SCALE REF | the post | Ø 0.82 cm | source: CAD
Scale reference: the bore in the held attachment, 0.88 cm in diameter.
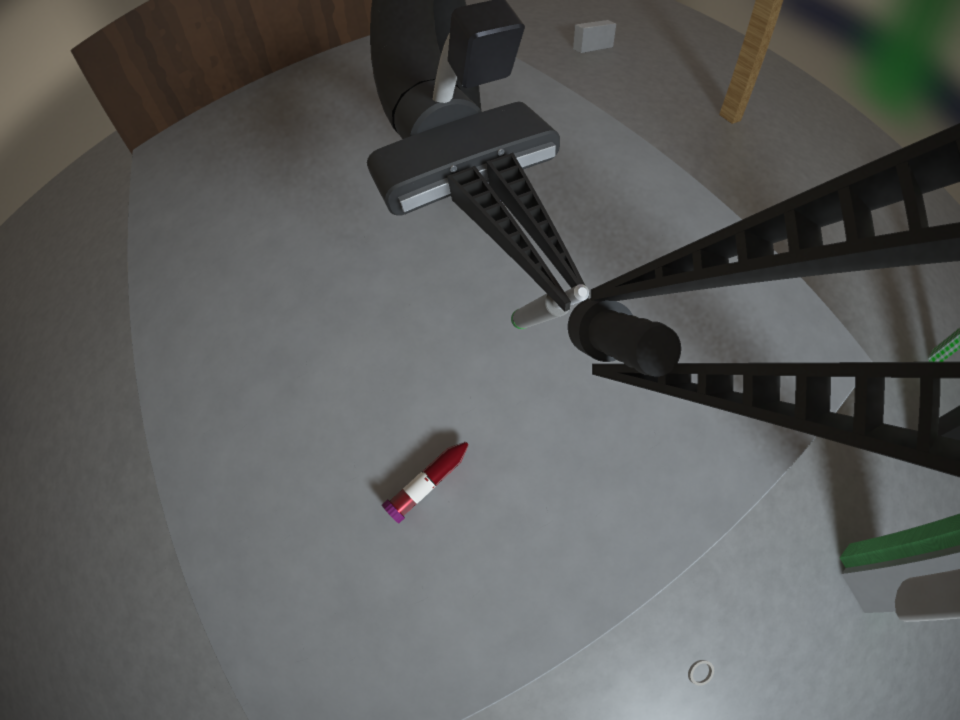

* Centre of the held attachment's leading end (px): (594, 326)
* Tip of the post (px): (582, 291)
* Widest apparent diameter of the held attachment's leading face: 57 px
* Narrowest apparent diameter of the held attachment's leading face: 53 px
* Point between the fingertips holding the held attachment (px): (601, 332)
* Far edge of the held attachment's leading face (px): (619, 317)
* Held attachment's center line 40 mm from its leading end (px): (648, 347)
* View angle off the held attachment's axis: 20.5°
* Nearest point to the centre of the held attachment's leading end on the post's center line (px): (652, 261)
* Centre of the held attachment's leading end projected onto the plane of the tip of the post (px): (538, 337)
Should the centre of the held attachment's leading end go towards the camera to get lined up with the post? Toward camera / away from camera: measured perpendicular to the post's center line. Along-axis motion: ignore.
No
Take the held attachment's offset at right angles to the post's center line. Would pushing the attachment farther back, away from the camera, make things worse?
No
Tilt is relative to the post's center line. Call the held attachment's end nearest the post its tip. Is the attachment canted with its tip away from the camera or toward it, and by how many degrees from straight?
Tip away from the camera, 6.1°
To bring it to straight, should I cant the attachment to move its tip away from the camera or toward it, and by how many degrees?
Tip toward the camera, 6.1°
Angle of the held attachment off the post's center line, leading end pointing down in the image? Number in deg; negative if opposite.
-10.0
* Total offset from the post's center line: 32.1 mm
